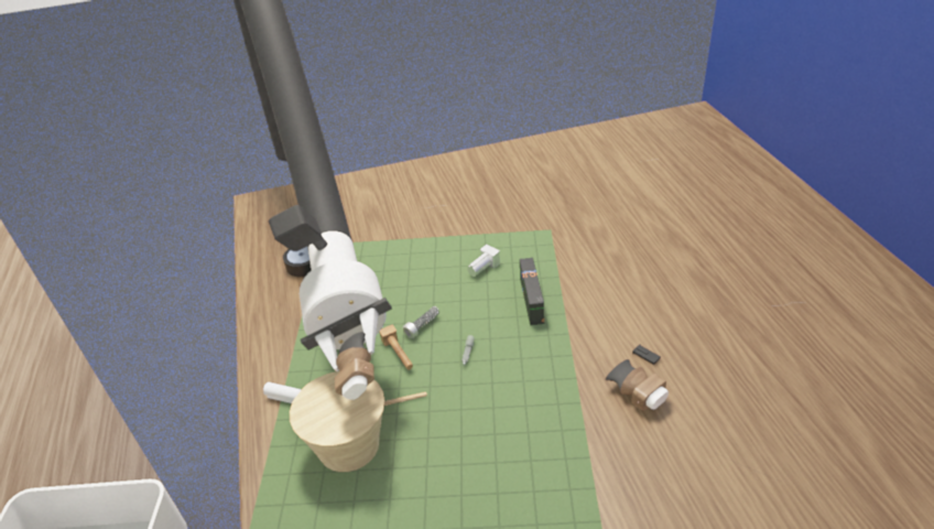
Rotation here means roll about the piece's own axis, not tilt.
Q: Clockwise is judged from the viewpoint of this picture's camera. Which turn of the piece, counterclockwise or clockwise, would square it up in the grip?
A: clockwise
